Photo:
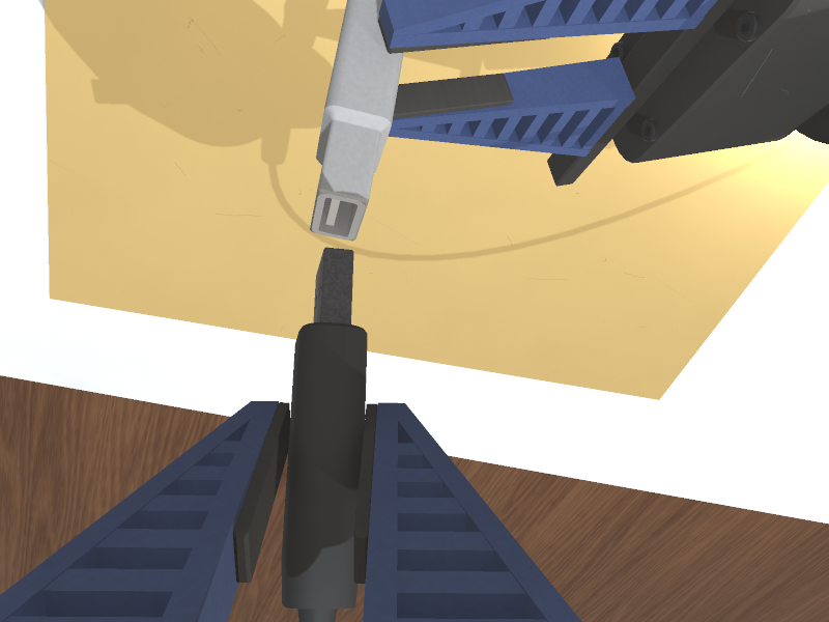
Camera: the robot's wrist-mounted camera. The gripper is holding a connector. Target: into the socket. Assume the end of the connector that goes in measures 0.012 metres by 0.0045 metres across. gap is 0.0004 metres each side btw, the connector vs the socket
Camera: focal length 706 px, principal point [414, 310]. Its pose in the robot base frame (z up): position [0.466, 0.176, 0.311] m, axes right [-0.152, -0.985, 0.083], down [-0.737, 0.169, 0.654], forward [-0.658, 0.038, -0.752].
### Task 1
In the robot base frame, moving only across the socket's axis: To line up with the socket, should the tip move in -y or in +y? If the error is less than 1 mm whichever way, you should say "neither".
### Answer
+y

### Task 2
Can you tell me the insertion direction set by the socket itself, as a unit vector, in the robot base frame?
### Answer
[0.44, -0.27, -0.86]

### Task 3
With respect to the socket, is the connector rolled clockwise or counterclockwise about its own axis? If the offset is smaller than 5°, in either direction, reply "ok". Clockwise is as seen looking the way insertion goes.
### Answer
ok

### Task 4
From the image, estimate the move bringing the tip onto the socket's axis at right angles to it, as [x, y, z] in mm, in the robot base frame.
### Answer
[-2.3, 1.6, -1.7]

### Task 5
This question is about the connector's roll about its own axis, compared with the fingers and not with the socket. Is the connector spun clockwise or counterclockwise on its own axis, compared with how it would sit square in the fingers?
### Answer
Clockwise

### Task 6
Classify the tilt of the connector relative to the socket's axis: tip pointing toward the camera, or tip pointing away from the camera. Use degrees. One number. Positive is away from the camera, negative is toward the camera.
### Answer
0

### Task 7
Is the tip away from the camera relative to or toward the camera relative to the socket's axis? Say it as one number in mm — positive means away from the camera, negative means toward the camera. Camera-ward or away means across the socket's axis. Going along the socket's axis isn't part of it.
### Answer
-3.1

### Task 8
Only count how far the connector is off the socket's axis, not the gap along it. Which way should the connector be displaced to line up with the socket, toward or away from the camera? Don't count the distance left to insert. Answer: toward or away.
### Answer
away

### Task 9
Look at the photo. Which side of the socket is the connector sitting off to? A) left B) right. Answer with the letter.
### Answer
B

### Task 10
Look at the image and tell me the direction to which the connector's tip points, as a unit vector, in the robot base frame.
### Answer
[0.49, -0.16, -0.86]

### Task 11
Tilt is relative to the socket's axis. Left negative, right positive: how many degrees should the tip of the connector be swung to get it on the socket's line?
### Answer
7°

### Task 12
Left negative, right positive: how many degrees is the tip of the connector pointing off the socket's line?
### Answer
-7°

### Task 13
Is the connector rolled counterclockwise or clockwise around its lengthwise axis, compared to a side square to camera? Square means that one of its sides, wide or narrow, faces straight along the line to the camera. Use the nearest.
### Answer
Clockwise

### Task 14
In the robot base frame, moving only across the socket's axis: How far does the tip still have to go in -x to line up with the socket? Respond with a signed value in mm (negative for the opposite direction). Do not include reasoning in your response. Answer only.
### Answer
2.3
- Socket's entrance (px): [337, 218]
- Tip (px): [334, 262]
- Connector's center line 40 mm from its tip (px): [321, 530]
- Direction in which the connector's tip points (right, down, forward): [0.01, -0.95, 0.32]
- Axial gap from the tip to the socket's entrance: 9.3 mm
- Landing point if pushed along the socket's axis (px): [344, 210]
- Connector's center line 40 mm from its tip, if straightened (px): [284, 527]
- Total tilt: 7°
